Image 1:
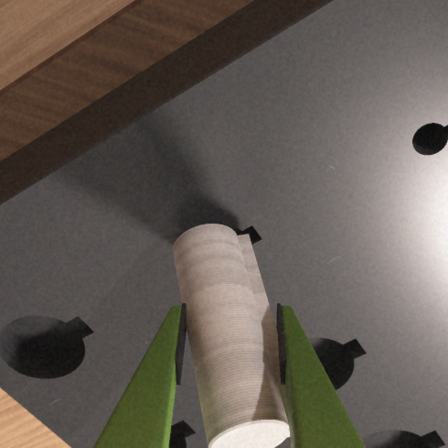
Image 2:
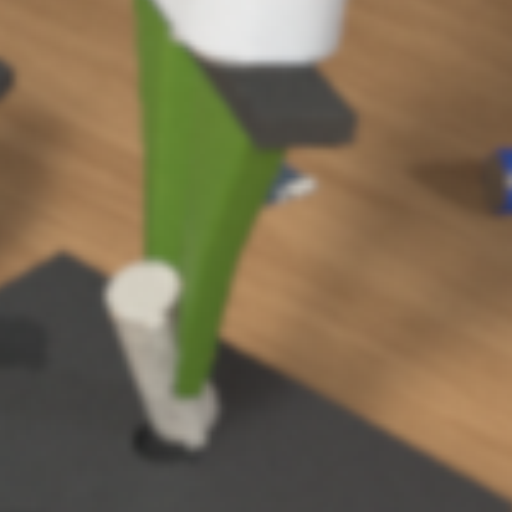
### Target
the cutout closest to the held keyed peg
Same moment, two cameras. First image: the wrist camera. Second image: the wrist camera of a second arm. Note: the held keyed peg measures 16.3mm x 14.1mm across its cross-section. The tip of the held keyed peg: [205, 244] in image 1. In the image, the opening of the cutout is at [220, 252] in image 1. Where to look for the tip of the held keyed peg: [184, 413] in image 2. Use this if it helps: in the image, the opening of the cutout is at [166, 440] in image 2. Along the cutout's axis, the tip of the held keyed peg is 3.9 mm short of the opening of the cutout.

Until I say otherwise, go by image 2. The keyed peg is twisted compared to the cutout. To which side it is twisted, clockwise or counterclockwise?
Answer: Clockwise
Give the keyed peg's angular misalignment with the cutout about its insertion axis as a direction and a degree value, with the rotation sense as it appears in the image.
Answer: clockwise 32 deg
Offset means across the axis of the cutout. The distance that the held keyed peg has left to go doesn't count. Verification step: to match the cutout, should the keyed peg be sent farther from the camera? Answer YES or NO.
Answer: NO
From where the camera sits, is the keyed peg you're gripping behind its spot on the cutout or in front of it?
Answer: Behind
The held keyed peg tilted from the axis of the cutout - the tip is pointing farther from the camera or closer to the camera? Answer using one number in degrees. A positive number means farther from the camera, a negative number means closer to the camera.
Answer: 14
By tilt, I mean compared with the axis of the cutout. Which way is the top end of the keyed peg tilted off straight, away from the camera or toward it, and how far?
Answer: Toward the camera, 14 degrees
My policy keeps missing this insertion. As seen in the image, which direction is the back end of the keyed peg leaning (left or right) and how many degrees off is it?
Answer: Left, 12 degrees
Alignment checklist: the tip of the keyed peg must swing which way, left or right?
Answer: left
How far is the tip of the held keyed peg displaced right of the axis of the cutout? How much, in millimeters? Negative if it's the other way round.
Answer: 3.9
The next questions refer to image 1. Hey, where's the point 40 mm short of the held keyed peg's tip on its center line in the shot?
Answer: [246, 427]
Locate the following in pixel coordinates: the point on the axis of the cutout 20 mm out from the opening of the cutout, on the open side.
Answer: [222, 314]
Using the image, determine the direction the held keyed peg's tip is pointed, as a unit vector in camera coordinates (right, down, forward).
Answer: [-0.21, -0.70, 0.68]
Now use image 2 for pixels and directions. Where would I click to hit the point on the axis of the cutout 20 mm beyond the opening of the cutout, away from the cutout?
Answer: [167, 368]
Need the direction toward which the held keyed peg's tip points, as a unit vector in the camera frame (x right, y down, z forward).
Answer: [0.10, 0.54, 0.84]
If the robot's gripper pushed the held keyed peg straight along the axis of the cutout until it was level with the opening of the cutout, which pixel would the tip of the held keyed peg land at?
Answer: [184, 427]
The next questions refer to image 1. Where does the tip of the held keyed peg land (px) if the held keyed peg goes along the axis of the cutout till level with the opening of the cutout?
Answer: [205, 233]
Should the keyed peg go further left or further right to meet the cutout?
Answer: right
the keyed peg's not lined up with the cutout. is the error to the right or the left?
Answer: to the left
